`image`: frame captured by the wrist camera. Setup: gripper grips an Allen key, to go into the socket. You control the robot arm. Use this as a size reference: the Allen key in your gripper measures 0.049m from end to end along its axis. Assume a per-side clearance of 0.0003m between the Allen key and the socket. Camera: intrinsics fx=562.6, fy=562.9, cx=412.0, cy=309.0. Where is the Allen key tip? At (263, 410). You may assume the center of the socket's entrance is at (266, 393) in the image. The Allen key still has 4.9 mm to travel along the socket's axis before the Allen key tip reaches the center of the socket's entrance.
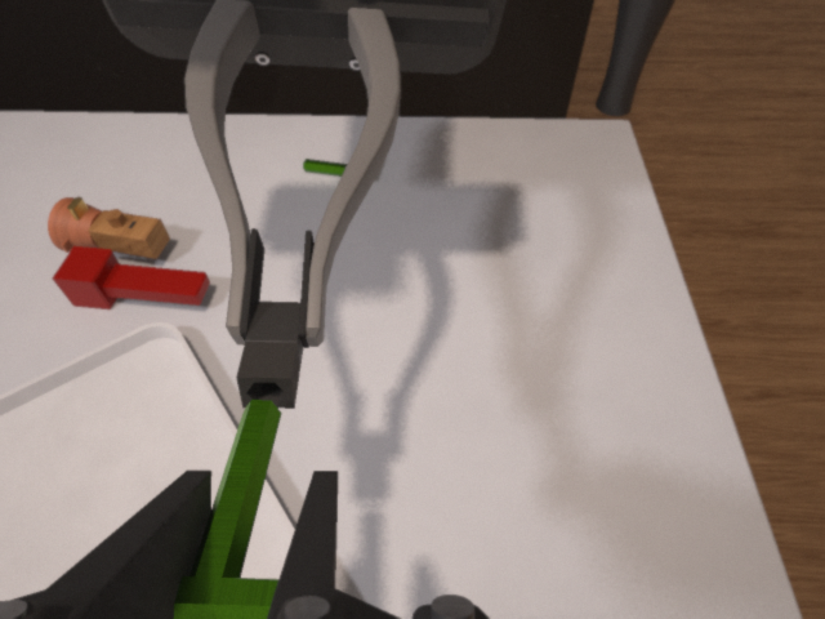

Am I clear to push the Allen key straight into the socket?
No. Tilt the Allen key's tail end 3.7 degrees right and 5.6 degrees to the far side, pivoting on its leading end. Then guide it straight in.
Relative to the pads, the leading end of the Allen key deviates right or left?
right
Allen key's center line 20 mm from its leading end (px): (242, 481)
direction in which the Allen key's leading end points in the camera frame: [0.00, -0.59, 0.81]
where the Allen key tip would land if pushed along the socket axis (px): (266, 393)
